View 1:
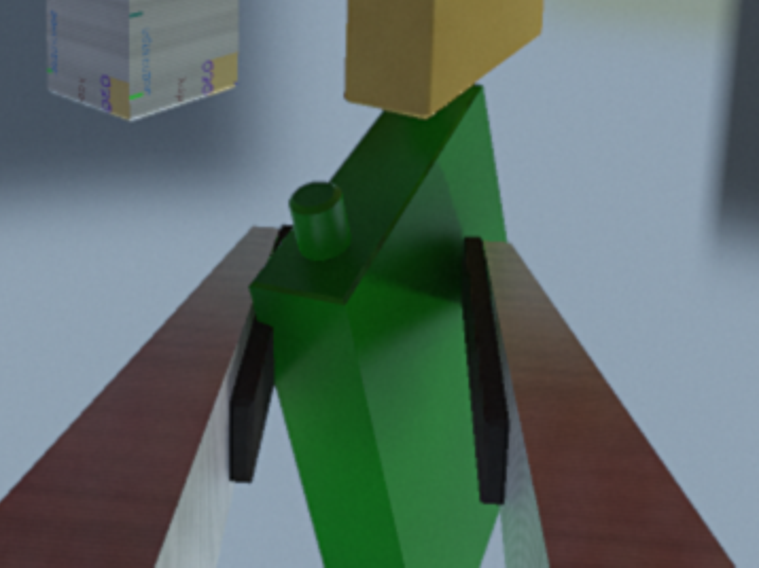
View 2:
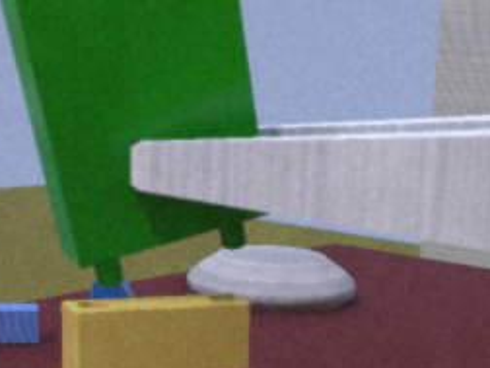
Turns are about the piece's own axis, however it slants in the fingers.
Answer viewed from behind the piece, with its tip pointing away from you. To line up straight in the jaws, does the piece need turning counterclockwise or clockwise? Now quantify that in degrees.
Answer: 21.7 degrees clockwise
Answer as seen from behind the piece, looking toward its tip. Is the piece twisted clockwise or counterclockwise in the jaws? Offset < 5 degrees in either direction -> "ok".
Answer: Counterclockwise
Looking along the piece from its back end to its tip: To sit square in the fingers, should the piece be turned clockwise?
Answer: Yes
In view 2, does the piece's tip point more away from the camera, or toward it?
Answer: Away
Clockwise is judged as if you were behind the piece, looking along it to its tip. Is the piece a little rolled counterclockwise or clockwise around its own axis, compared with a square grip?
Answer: Counterclockwise
